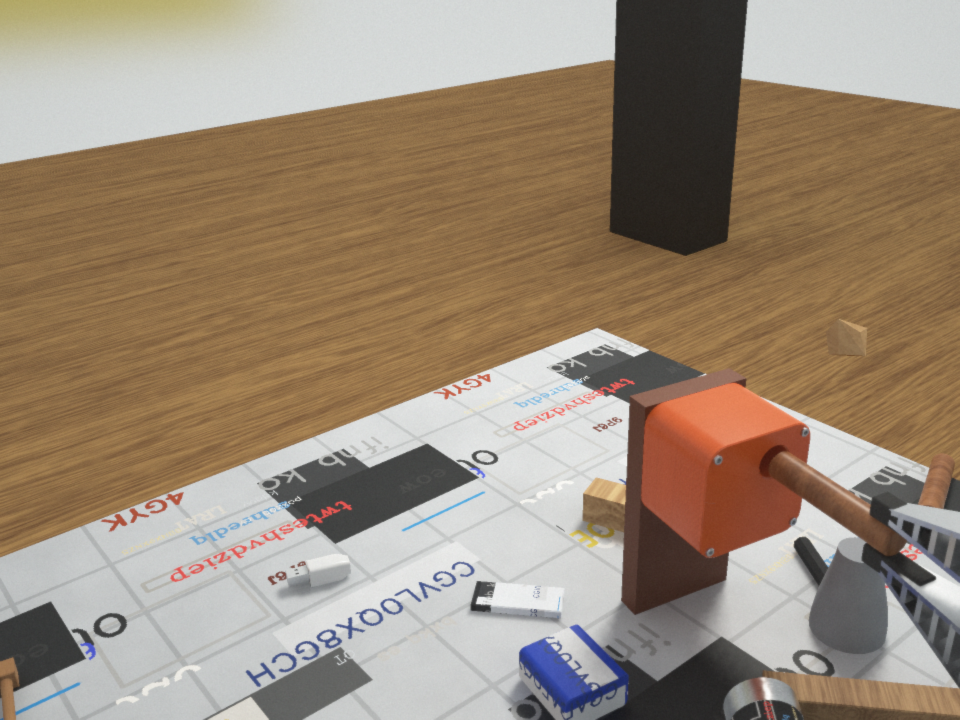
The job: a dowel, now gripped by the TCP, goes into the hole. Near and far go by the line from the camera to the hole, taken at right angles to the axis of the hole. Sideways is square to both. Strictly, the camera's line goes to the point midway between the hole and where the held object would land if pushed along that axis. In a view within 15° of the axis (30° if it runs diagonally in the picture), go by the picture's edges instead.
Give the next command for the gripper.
It's lined up and straight, so slide it straight in.
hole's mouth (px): [774, 462]
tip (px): [778, 463]
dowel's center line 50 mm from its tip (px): [861, 519]
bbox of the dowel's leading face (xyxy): [768, 452, 788, 475]
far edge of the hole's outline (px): [783, 468]
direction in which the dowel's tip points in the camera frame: [-0.44, -0.38, 0.81]
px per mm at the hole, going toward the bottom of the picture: 2.2
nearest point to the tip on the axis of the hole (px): [778, 465]
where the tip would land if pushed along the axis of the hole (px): [774, 460]
